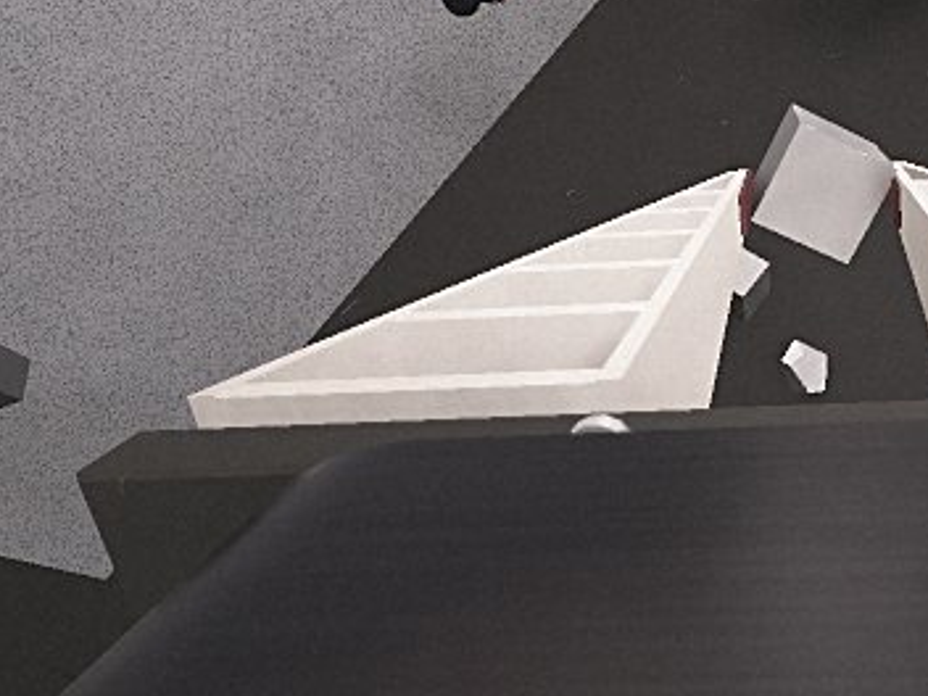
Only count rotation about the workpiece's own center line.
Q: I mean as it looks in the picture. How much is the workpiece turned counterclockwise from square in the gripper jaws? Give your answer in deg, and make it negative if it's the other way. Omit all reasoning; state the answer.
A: -30
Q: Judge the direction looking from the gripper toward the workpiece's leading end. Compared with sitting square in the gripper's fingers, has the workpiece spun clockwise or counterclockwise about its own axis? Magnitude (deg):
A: Clockwise, 30°
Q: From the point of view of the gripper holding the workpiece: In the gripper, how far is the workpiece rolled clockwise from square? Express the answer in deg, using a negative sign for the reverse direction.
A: +30
